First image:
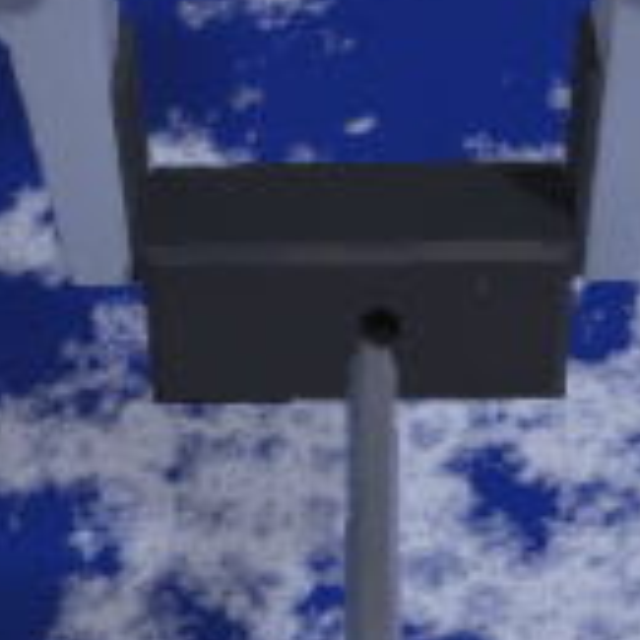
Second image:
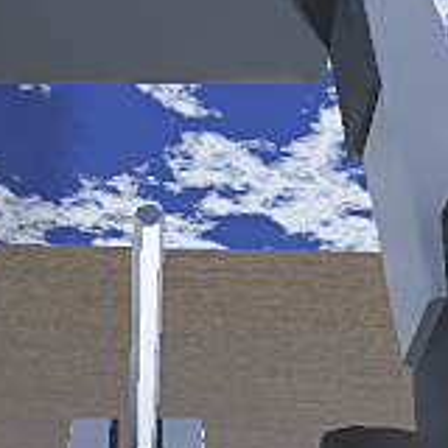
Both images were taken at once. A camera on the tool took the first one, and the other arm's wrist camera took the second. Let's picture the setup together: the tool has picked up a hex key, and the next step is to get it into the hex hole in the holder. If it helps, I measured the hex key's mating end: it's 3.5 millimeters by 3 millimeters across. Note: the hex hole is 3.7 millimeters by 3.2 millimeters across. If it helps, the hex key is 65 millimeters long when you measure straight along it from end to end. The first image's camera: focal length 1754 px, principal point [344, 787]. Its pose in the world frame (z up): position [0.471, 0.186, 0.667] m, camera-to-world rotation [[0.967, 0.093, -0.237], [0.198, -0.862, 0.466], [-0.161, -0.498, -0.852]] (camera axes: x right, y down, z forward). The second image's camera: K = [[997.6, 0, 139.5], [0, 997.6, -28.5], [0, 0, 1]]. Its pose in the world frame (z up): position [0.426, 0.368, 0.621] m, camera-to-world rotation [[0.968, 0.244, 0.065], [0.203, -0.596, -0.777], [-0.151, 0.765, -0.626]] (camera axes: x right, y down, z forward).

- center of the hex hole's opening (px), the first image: [379, 330]
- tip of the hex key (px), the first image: [372, 364]
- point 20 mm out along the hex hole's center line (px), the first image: [383, 466]
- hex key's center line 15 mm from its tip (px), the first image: [372, 482]
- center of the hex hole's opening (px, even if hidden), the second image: [156, 45]
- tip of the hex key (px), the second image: [148, 214]
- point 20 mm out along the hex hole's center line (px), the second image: [154, 183]
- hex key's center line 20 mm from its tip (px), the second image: [145, 331]
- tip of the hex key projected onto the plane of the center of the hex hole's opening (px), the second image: [149, 90]
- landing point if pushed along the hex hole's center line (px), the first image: [369, 252]
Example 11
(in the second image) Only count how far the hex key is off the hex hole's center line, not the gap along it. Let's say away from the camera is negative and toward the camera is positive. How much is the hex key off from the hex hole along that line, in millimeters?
+6.8 mm
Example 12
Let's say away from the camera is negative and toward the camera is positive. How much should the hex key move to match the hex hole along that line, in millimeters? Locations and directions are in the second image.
-6.8 mm
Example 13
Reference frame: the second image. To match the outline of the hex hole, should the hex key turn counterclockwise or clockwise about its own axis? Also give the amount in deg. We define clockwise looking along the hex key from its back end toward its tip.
Hard to tell from this view: somewhere between 32.0° clockwise and 2.0° clockwise. A closer look or another angle would help.
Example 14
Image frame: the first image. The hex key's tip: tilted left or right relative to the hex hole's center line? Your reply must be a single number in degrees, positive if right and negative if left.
+0.7
